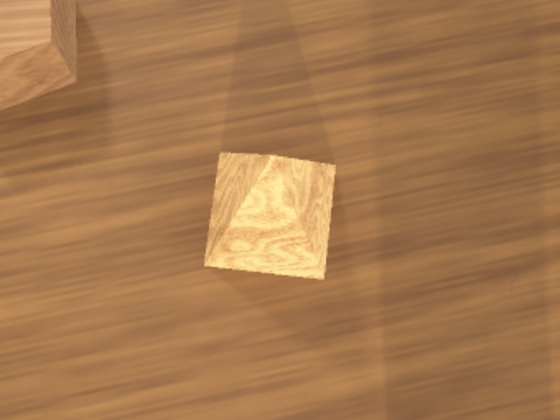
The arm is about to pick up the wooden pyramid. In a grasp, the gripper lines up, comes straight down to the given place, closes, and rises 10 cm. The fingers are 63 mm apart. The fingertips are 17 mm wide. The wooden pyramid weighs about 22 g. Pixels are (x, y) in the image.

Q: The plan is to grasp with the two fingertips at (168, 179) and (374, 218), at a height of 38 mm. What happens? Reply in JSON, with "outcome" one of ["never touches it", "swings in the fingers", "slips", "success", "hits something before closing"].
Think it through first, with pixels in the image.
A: Way in: clear.
The fingers overlap it by 18 mm from their tips.
Width at the pads: 14 mm
Once gripped, the pads press on it about 20° from head-on.
Weight: about 22 g
Center of mass: (271, 202), 2 mm horizontally from the middle of where it's gripped
The pads can hold that.
Answer: {"outcome": "success"}
